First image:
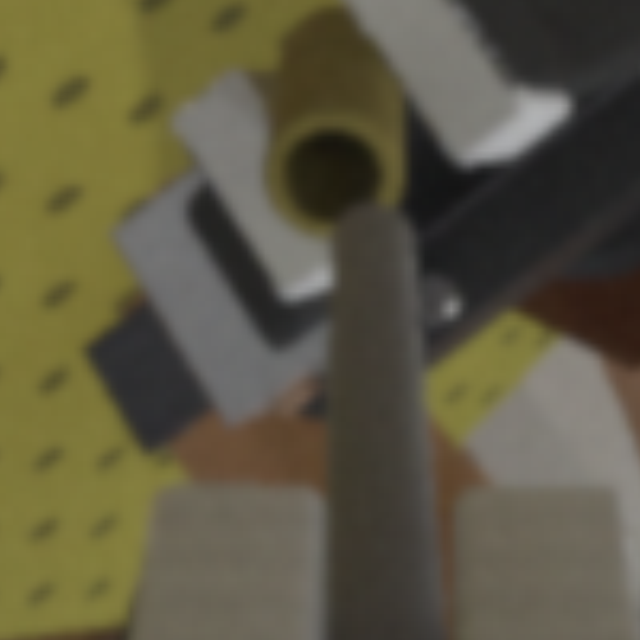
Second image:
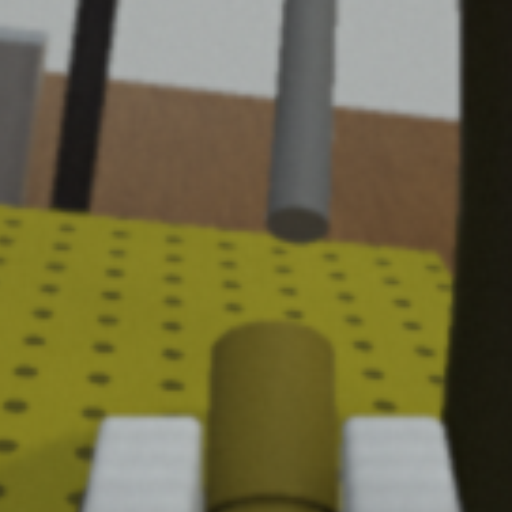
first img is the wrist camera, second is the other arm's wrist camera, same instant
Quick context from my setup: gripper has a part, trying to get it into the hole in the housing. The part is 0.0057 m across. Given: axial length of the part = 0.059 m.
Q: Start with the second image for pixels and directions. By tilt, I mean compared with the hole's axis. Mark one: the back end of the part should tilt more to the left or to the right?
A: left
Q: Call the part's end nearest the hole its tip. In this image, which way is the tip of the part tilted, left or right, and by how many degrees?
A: Left, 3 degrees
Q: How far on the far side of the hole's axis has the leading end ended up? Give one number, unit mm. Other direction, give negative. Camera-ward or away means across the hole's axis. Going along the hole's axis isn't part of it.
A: -2.1
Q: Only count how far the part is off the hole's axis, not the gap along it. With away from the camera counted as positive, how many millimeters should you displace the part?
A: 2.1 mm
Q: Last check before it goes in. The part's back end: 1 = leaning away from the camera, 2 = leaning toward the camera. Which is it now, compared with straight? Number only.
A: 1
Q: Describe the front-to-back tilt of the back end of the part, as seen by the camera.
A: Leaning away from the camera
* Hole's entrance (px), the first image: (332, 176)
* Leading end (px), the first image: (371, 243)
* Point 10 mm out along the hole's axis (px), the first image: (327, 236)
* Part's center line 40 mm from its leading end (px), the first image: (382, 564)
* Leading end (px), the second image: (297, 226)
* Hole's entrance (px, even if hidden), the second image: (272, 348)
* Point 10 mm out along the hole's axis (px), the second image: (273, 242)
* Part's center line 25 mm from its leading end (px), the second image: (309, 20)
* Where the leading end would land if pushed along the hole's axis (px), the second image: (298, 336)
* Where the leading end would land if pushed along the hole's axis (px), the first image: (373, 180)
